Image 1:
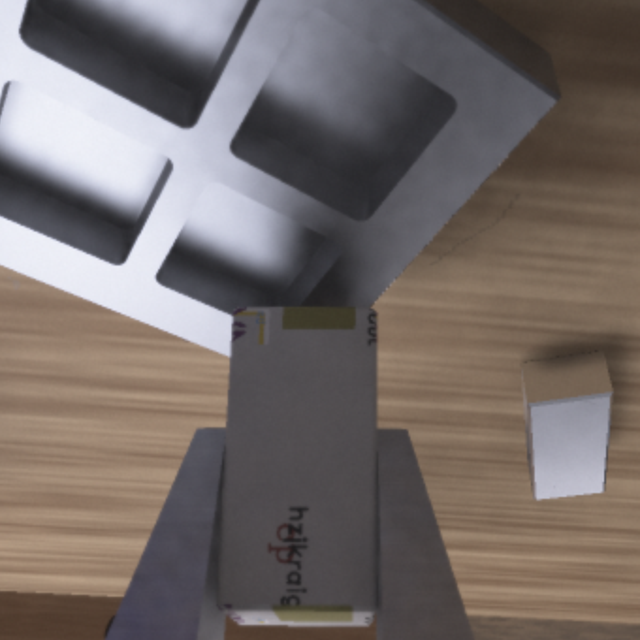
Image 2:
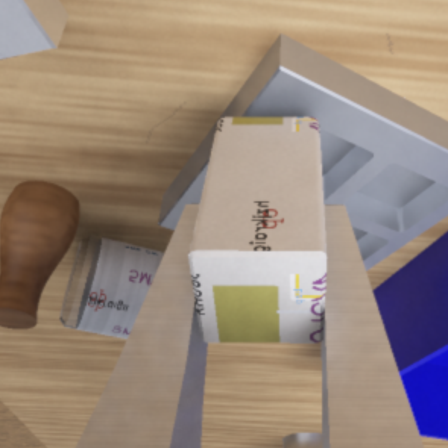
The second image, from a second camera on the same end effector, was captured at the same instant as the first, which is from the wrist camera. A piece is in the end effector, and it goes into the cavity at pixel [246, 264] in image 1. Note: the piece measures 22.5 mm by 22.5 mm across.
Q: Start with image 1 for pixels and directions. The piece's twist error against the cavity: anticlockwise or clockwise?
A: The twist error is anticlockwise.
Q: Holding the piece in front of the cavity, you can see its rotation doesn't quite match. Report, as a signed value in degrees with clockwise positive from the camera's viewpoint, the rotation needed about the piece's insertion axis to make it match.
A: +32 degrees
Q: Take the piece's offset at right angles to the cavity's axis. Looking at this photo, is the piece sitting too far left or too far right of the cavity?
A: It's sitting too far right.
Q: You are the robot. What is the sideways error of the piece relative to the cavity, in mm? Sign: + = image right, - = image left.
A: +10.9 mm
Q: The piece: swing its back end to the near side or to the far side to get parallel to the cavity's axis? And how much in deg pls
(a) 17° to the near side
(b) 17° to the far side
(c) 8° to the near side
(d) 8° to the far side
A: a
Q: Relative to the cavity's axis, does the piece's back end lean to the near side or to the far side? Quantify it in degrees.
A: far side, 17°
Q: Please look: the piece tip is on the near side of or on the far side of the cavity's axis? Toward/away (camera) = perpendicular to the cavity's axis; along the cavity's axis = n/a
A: far side
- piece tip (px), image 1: (308, 337)
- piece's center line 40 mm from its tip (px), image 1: (301, 575)
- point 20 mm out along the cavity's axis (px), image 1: (236, 357)
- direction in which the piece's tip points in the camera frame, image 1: [0.01, -0.96, 0.29]
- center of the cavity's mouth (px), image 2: (311, 163)
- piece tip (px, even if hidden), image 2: (269, 159)
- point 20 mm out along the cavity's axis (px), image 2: (311, 228)
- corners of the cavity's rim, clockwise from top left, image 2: (296, 117), (376, 154), (322, 202), (248, 172)
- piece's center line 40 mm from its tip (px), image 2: (261, 276)
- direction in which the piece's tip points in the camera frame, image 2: [0.01, -0.63, 0.77]
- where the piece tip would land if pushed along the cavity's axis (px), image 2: (270, 137)
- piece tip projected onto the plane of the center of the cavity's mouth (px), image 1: (309, 307)
